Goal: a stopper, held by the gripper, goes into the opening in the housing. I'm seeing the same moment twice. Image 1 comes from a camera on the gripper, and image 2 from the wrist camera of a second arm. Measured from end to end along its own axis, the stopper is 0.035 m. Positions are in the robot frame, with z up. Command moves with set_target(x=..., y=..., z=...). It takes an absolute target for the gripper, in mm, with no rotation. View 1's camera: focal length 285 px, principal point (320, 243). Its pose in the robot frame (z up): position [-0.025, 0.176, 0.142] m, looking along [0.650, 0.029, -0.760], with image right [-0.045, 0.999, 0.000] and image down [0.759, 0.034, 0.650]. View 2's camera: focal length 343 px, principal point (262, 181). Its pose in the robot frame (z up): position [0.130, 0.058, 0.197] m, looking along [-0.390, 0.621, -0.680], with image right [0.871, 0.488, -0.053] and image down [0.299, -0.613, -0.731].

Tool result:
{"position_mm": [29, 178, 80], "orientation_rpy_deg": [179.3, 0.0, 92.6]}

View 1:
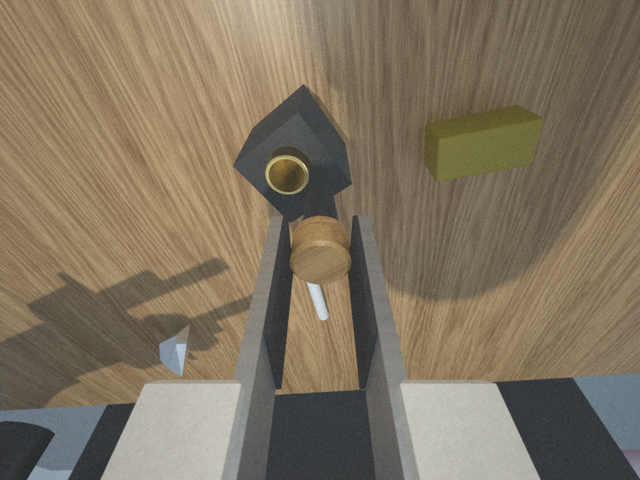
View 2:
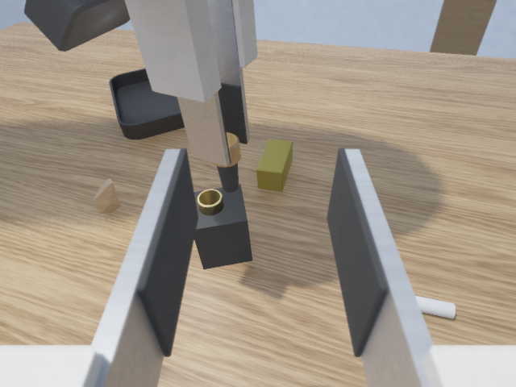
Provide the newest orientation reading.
[179.3, 0.0, 92.6]
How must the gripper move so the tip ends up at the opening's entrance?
set_target(x=21, y=166, z=78)
